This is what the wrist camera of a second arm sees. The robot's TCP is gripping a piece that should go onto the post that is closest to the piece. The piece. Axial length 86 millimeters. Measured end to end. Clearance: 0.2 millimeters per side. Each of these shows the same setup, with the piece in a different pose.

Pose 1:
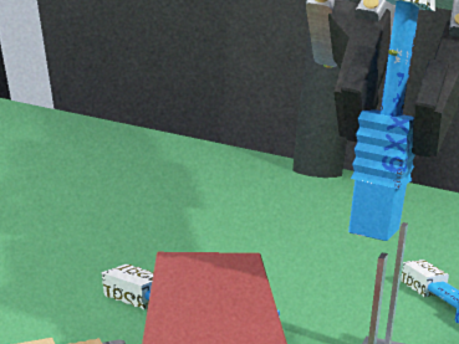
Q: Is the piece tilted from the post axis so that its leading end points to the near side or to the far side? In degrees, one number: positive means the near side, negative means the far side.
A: 1
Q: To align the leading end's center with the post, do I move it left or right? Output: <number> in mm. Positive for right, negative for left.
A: 3.6
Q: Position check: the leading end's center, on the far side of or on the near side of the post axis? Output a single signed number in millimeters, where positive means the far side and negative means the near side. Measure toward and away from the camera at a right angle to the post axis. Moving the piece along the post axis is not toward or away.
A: 1.4
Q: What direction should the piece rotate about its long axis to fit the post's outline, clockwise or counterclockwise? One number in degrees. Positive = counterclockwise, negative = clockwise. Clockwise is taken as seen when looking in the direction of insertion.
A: 3

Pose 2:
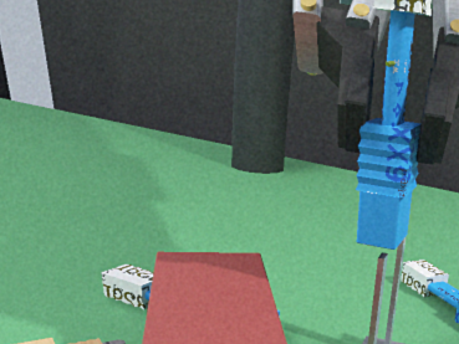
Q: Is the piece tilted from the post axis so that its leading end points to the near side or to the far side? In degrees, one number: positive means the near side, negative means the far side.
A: -2
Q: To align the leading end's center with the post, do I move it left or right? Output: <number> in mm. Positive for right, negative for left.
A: 0.8
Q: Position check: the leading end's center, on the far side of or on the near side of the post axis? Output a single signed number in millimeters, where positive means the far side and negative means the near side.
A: 1.0
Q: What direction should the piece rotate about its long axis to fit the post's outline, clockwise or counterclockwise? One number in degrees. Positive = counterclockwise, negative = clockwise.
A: 4

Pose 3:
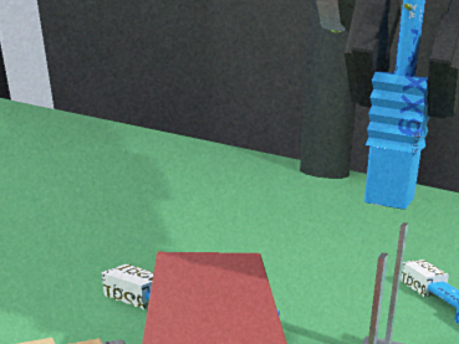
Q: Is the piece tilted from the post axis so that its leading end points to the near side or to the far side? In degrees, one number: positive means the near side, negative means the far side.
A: 0
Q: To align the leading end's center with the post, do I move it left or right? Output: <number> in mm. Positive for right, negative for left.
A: 0.0
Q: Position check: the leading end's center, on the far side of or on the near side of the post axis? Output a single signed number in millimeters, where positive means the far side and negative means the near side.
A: 0.0
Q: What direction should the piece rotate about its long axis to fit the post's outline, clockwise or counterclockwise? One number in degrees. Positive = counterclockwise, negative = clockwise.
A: 0

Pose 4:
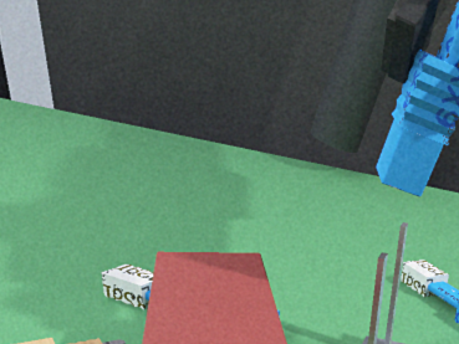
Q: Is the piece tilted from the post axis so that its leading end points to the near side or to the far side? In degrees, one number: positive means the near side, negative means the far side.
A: -2
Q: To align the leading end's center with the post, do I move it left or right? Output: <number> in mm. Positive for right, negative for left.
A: -1.6
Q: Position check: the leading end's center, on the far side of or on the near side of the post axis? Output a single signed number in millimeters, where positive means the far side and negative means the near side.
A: -0.1
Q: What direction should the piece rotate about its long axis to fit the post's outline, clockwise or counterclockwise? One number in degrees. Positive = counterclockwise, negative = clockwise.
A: -20

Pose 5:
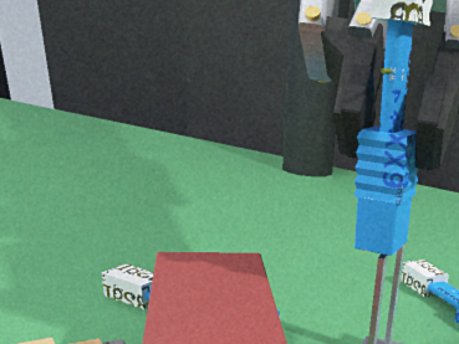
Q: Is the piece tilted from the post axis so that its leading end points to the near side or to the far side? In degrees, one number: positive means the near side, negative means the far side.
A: 0
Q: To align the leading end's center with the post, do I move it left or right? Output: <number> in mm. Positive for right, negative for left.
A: 0.9
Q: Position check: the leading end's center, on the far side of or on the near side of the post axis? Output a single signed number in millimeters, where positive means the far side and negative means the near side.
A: 1.0
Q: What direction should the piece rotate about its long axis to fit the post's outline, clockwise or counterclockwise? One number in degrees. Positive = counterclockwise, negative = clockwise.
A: 7

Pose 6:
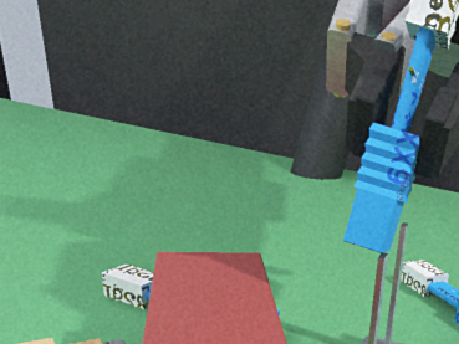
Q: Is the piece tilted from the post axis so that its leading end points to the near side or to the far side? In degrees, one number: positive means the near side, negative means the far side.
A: 13
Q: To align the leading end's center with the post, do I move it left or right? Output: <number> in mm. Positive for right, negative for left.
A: 5.3
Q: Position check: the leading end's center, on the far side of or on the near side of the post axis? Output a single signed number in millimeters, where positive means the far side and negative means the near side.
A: -2.8
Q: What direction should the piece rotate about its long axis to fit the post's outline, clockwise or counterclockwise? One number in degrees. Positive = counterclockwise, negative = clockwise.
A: 0

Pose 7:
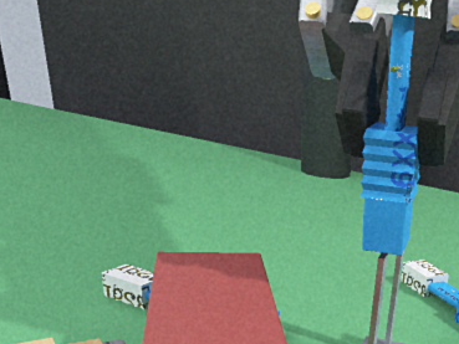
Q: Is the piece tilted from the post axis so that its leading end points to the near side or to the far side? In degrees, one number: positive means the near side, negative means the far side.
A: -2
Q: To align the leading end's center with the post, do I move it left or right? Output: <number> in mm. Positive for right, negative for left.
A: -0.6
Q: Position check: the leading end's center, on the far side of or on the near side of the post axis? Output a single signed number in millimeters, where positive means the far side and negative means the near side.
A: -1.1
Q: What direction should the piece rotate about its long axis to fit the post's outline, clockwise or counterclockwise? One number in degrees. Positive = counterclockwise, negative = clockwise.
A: -1
